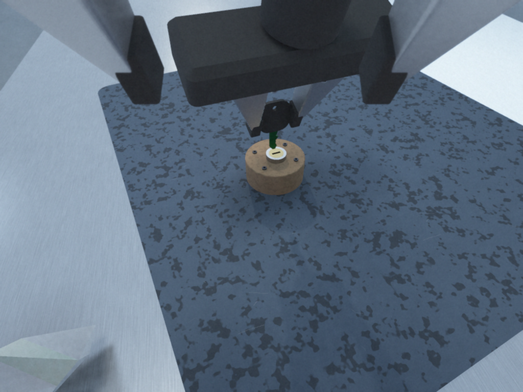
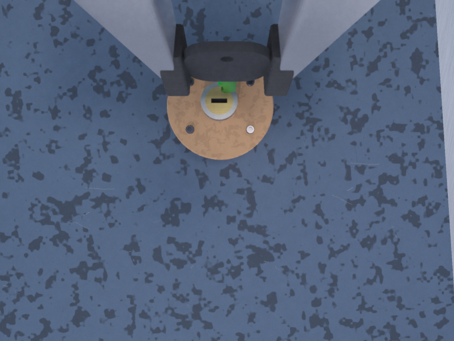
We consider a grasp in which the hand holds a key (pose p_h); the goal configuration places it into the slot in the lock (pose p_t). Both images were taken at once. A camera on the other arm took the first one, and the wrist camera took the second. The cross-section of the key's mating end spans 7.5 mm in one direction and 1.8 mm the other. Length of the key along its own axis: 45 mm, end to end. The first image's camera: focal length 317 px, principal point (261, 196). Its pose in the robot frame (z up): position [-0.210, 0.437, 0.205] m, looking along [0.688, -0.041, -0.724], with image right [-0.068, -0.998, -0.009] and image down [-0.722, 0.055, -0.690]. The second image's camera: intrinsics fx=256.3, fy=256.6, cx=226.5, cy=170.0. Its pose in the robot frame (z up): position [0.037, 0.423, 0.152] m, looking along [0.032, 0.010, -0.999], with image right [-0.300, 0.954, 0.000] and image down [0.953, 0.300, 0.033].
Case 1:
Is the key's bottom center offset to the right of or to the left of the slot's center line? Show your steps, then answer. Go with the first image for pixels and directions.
Bottom at (273, 148), slot at (276, 153)
Gap along the axis ≈ 8.0 mm
Pushed straight in, it lands at (273, 155)
Its miss has a component of 2.8 px to the left
Scale that way ≈ 1.13 px/mm
Offset = 2.8 / 1.13 = 2.5 mm
Answer: Left
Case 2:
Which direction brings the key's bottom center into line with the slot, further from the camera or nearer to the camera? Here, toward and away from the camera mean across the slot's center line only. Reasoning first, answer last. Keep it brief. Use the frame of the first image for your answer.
The first image: bottom at (273, 148), slot at (276, 153)
The second image: bottom at (227, 91), slot at (219, 100)
Let g be the gap along the axis, d the offset away from the first image's camera, and s the offset to the right in the first image
s ≈ -2.5 mm
In the first image it looks 3.9 mm out along the axis: 0.78 g + 0.62 d = 3.9
In the second image it looks 3.8 mm out along the axis: 0.23 g - 0.83 d + 0.51 s = 3.8
Solving: g = 8.1 mm, d = -3.9 mm
Answer: Further
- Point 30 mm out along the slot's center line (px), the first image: (277, 124)
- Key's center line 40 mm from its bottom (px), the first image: (274, 106)
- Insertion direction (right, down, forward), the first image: [0.01, 0.69, 0.72]
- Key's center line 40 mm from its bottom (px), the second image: (227, 53)
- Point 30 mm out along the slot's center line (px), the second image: (216, 81)
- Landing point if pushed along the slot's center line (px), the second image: (227, 95)
